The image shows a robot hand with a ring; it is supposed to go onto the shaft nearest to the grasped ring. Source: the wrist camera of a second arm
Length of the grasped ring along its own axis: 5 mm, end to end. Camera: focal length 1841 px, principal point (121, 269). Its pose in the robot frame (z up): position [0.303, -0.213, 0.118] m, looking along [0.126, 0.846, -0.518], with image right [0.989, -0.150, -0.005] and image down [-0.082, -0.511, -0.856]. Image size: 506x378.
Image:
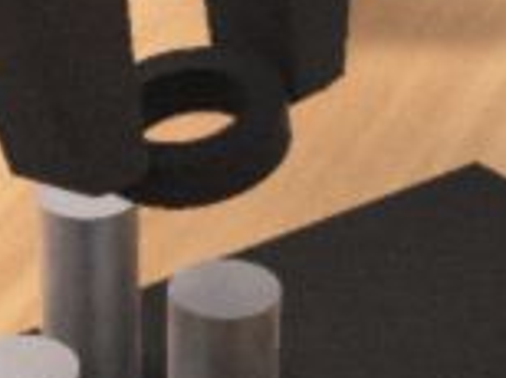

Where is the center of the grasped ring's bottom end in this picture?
(192, 149)
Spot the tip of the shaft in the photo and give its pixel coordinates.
(224, 288)
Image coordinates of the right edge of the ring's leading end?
(292, 137)
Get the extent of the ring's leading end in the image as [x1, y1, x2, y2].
[94, 90, 292, 212]
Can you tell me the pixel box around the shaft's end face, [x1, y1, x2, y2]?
[168, 259, 280, 318]
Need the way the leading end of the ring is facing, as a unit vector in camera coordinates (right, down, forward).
[0.18, 0.76, 0.63]
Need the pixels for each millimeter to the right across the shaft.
11.7
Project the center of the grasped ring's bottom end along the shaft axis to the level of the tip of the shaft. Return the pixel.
(190, 269)
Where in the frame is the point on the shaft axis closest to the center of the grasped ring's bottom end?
(227, 166)
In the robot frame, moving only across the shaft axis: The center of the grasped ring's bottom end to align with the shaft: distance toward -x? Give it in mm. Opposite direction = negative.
-2.3
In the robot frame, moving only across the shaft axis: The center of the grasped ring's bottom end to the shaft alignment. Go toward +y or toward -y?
-y
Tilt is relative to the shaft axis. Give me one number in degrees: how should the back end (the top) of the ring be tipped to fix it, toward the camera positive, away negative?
-9°
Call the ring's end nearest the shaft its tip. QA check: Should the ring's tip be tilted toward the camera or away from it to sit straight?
The tip should be tilted 9° toward the camera.
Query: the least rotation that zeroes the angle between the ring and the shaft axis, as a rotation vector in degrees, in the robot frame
[-7, 11, 0]
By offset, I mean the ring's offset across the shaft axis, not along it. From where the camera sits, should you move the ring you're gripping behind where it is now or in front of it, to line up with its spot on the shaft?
In front
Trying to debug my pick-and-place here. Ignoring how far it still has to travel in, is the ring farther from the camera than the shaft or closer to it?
Farther
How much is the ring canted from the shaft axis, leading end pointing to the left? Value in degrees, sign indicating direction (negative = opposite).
-9
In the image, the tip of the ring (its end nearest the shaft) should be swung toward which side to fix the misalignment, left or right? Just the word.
left
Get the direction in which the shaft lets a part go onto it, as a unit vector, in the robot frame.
[0.00, 0.00, -1.00]
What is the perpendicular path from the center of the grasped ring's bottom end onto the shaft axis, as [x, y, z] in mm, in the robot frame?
[2.3, -3.5, 0.0]
